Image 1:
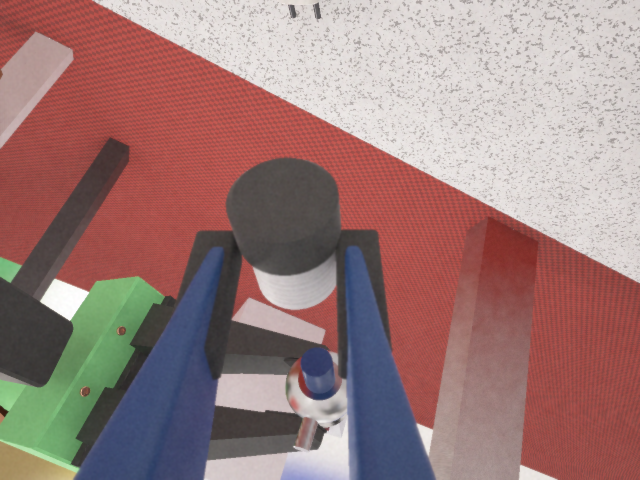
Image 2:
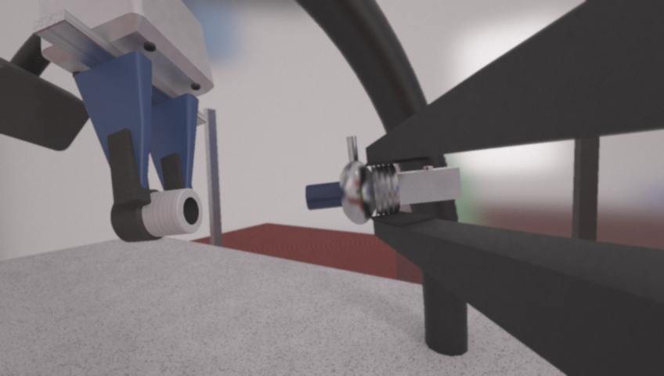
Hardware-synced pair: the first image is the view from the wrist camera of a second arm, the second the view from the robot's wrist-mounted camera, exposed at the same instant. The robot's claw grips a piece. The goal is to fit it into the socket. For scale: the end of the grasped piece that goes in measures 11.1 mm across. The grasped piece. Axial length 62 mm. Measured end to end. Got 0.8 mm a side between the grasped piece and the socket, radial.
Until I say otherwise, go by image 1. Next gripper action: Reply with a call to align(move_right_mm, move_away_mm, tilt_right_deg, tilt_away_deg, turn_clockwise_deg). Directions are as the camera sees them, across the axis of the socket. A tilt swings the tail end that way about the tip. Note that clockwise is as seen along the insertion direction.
align(0.2, 0.4, 0, 0, 0)
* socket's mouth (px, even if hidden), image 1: (298,274)
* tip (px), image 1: (316,361)
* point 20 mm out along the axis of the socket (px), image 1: (306,312)
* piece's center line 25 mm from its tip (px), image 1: (322,388)
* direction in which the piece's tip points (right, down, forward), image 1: [-0.07, -0.60, -0.79]
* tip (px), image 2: (307,197)
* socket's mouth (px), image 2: (191,210)
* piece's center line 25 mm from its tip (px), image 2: (365,191)
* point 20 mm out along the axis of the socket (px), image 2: (234,206)
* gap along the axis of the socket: 53.3 mm
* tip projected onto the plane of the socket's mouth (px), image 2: (191,209)
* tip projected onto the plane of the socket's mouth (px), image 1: (298,276)

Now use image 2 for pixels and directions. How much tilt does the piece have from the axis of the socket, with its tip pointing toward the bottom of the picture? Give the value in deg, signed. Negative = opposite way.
0

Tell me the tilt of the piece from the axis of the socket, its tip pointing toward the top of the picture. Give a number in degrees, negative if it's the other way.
0

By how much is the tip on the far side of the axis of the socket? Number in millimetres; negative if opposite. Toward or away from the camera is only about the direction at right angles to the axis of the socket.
0.0

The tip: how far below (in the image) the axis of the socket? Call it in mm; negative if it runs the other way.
-0.5
